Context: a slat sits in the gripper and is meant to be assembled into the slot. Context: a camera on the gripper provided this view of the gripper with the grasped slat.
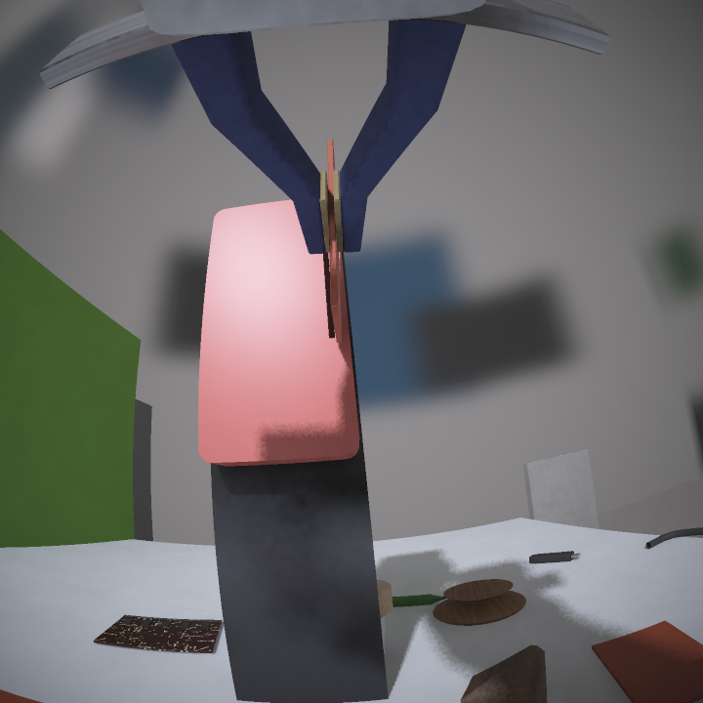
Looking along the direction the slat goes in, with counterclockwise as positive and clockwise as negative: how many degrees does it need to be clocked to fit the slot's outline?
3°

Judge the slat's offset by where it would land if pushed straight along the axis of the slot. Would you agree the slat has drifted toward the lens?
Yes

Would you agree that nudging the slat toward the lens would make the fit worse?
Yes

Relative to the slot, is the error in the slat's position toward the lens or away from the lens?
Toward the lens

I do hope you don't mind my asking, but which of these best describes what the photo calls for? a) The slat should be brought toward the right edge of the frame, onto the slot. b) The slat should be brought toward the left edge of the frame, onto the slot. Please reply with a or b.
b

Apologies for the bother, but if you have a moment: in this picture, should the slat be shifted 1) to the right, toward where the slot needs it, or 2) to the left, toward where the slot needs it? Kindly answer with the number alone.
2

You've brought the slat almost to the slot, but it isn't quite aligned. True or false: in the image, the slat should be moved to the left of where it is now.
True

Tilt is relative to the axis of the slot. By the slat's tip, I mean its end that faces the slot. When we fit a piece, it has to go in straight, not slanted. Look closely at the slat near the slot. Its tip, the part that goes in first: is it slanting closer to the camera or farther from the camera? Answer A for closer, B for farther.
B

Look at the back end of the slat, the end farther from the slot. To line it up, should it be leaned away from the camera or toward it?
Away

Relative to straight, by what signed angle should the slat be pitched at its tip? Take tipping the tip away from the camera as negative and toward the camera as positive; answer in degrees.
+7°
